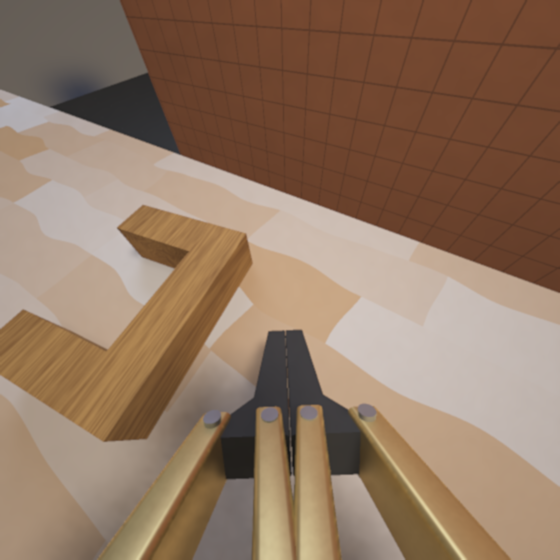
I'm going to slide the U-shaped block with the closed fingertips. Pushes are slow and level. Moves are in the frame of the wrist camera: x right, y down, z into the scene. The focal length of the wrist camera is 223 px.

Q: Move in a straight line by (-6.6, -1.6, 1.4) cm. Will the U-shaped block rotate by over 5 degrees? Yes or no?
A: No

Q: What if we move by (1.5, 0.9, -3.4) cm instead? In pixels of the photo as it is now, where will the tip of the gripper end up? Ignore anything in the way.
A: (328, 390)

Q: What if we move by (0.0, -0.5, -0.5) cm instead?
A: (286, 335)

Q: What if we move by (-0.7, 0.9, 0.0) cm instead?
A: (273, 358)
